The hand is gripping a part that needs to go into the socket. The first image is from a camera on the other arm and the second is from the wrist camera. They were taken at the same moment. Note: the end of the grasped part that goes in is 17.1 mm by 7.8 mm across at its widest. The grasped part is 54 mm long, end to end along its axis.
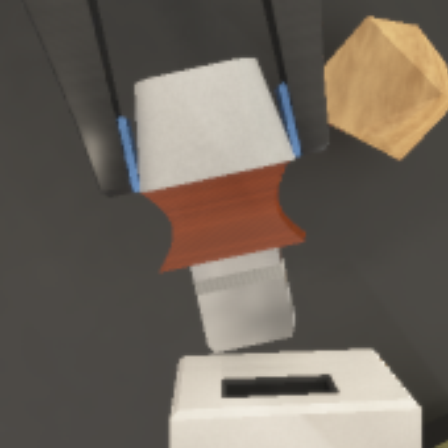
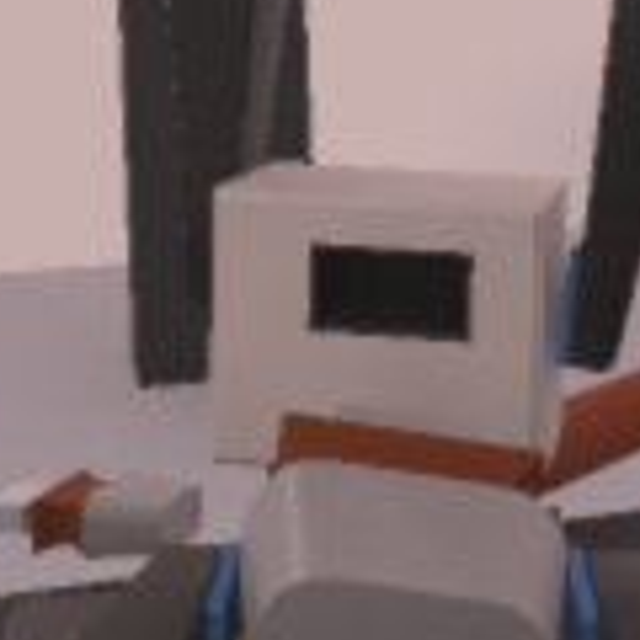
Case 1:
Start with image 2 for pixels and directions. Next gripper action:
Tilt the part's tail end 12° left, pivoting on its tip. Twist it 8° counterclockwise, as seen from its tail end. Move the part 2.8 mm left and 16.5 mm up in the image. Then guide it straight in.
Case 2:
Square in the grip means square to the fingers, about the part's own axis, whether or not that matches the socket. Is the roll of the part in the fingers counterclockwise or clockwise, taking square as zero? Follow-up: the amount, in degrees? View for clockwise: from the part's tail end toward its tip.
Clockwise, 8°
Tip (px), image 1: [254, 340]
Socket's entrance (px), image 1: [278, 385]
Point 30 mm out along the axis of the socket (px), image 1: [276, 215]
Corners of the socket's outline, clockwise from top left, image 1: [225, 380], [325, 376], [333, 391], [227, 396]
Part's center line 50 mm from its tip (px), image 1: [200, 92]
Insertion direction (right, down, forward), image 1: [0.01, 1.00, 0.01]
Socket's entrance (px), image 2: [389, 292]
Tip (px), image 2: [405, 441]
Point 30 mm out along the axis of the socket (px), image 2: [323, 357]
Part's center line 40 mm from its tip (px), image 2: [402, 593]
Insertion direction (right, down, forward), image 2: [0.20, -0.03, 0.98]
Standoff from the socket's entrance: 4.0 mm
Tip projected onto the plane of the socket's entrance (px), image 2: [412, 431]
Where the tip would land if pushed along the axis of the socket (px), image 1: [255, 360]
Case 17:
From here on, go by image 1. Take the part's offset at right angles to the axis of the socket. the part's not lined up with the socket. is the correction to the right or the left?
to the right
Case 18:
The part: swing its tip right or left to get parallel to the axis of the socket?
Left
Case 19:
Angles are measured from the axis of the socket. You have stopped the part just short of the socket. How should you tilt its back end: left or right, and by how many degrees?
Right, 12°
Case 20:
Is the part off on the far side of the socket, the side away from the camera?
Yes
